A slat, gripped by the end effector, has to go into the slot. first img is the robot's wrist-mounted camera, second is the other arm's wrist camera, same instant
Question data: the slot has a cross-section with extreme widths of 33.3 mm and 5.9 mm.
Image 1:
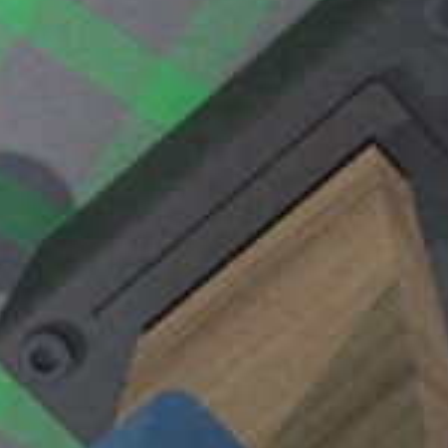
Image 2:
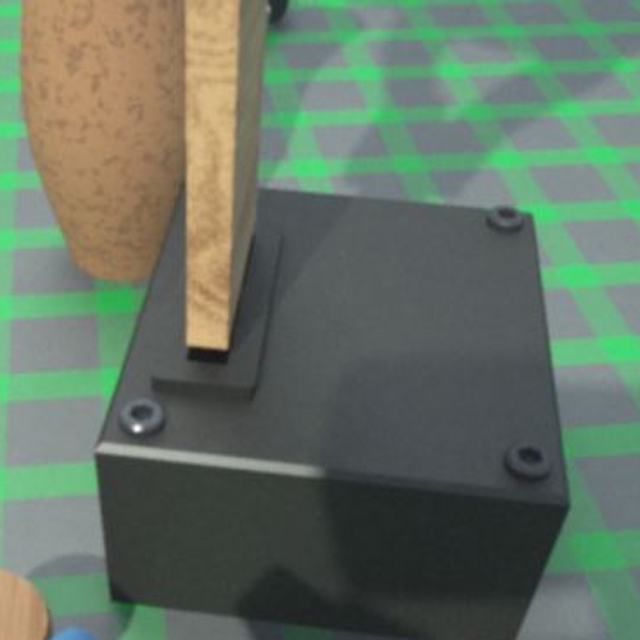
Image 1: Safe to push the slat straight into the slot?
Yes. It's lined up and straight, so push it straight in.
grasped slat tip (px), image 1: [271, 262]
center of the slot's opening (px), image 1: [272, 253]
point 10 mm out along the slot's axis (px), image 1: [269, 287]
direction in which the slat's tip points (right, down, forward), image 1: [0.02, -0.25, 0.97]
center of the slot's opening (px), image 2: [223, 293]
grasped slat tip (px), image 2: [223, 279]
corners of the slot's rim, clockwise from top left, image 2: [219, 231], [255, 234], [227, 365], [185, 360]
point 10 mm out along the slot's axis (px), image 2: [224, 235]
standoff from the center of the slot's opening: 2.6 mm
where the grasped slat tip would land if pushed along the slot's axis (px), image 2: [223, 293]
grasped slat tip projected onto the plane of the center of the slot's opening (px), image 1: [271, 253]
